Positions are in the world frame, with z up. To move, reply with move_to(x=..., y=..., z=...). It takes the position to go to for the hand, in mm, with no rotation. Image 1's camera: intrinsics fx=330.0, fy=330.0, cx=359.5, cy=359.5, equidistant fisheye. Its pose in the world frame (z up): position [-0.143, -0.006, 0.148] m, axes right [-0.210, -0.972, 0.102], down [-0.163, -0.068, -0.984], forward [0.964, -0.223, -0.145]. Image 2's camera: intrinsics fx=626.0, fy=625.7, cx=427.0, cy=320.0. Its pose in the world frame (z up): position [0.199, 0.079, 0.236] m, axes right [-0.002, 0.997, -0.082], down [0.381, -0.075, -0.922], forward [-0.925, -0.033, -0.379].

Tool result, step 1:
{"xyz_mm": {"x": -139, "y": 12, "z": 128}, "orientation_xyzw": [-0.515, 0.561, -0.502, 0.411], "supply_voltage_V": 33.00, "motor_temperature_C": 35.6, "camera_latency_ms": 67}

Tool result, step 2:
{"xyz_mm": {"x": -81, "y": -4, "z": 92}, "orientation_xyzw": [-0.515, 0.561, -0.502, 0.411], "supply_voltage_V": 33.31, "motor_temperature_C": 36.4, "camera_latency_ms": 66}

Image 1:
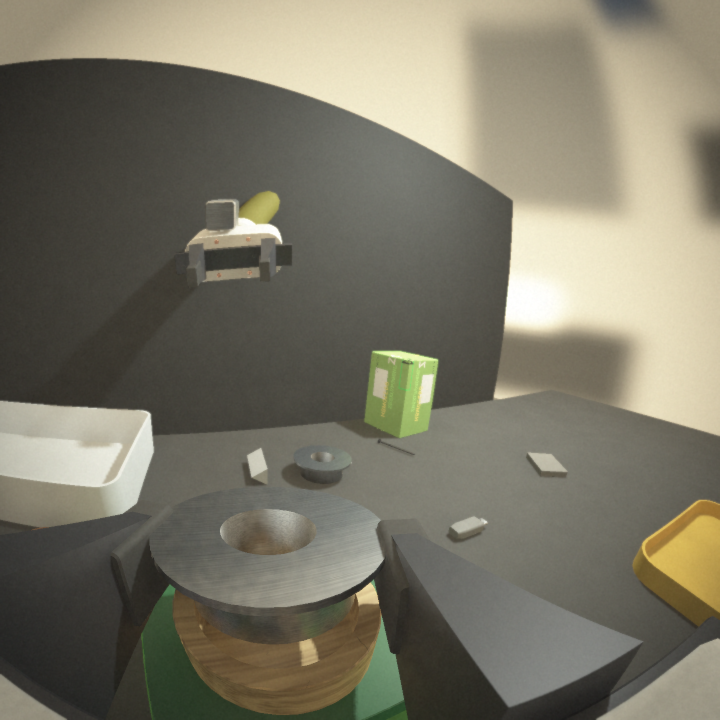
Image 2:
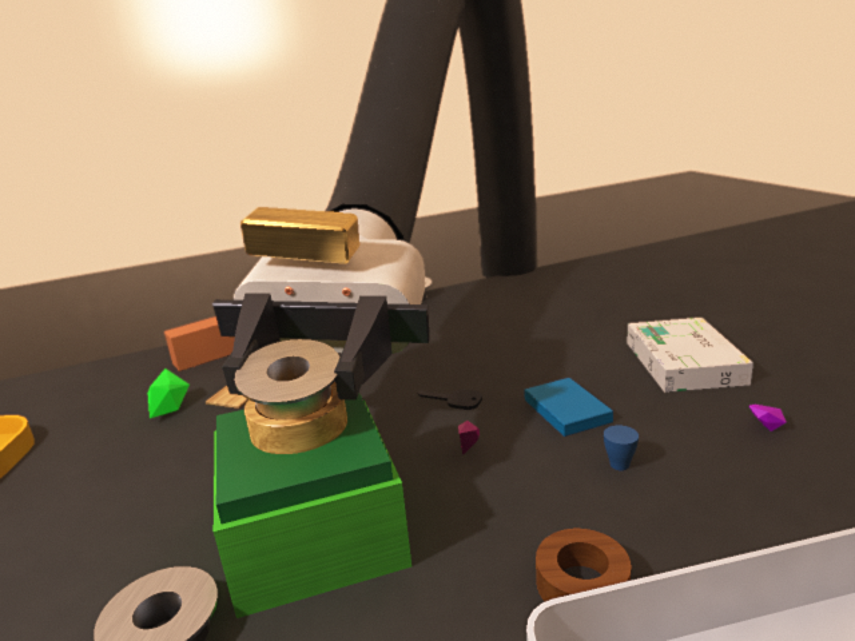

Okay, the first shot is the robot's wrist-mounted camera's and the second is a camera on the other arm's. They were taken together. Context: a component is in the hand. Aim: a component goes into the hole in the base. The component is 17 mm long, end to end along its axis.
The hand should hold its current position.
move_to(x=-81, y=-4, z=92)

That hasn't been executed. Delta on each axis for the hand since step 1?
{"x": 58, "y": -16, "z": -36}
